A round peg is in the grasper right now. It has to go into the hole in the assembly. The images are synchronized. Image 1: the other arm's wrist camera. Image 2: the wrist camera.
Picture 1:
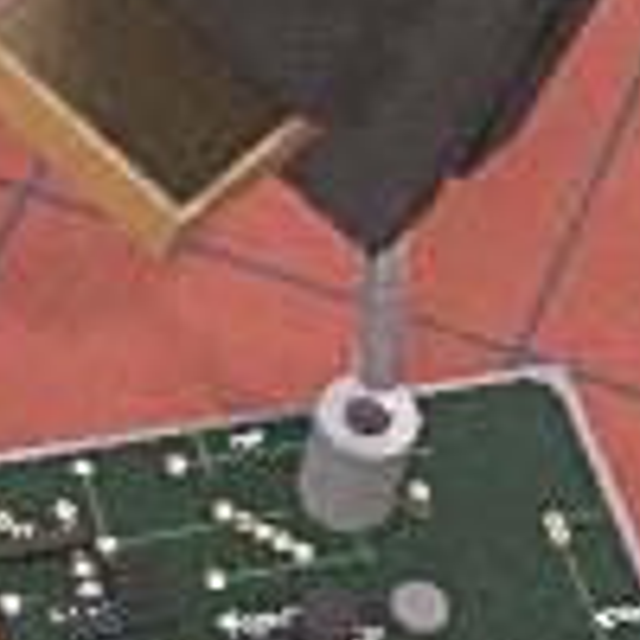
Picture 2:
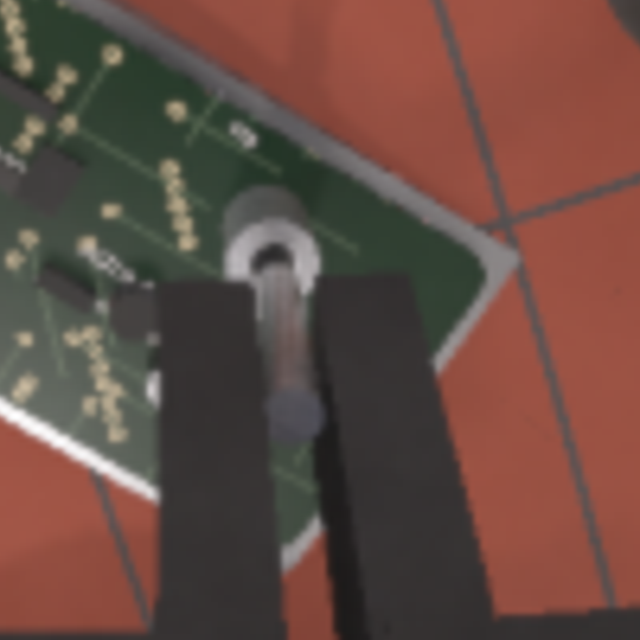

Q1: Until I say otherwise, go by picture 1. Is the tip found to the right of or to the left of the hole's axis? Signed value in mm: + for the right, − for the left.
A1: 0.0
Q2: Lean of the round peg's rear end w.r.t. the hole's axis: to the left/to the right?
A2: left
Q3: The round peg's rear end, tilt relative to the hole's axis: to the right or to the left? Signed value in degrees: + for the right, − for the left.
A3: -9
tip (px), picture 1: (379, 375)
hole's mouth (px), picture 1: (368, 415)
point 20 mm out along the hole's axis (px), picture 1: (403, 294)
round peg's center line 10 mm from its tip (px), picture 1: (382, 309)
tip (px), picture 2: (277, 285)
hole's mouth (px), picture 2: (272, 264)
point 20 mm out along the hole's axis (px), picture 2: (285, 331)
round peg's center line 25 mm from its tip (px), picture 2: (283, 338)
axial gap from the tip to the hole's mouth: 6.8 mm
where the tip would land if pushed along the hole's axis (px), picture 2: (272, 264)
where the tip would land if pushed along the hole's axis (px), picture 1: (368, 415)
